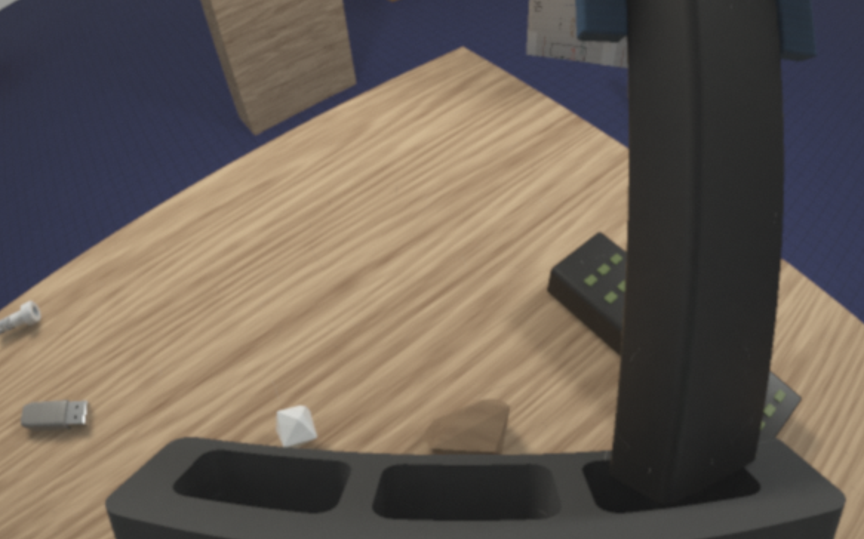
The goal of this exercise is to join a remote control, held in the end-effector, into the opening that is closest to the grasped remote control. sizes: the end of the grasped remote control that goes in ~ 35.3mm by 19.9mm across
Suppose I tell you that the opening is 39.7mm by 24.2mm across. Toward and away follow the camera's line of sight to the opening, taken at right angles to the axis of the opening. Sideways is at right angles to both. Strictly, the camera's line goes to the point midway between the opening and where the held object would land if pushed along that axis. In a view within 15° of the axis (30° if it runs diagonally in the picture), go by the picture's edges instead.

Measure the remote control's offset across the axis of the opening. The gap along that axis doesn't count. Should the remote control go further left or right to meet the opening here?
left
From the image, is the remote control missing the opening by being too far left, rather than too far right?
No
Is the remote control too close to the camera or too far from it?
Too far
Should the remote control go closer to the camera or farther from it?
Closer
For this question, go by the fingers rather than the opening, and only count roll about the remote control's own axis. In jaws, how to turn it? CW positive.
+28°
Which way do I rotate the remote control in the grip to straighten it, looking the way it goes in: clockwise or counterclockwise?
clockwise
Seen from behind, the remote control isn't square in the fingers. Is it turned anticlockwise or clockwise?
anticlockwise
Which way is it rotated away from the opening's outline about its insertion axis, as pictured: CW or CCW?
CCW
